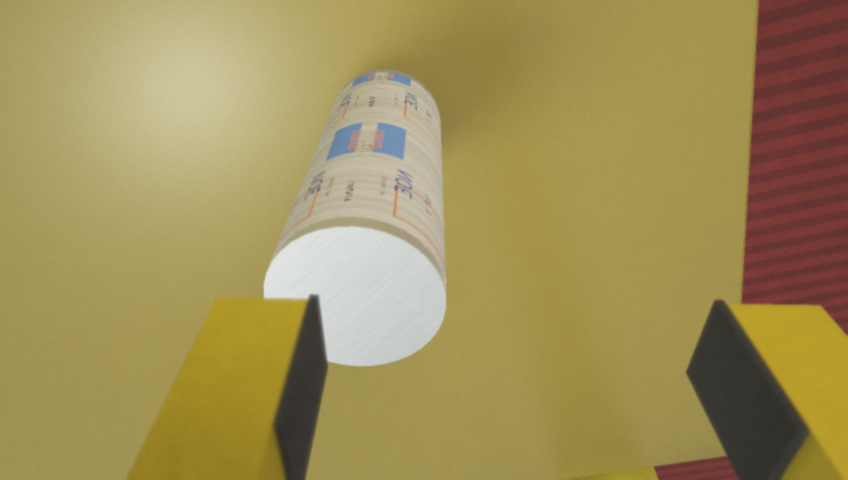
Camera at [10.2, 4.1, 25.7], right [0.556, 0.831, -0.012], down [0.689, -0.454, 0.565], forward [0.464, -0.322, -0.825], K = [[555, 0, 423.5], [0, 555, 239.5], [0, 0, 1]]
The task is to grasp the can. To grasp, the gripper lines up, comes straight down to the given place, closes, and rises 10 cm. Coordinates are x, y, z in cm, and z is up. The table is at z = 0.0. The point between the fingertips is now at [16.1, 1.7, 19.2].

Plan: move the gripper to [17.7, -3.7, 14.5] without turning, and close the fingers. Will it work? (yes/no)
no
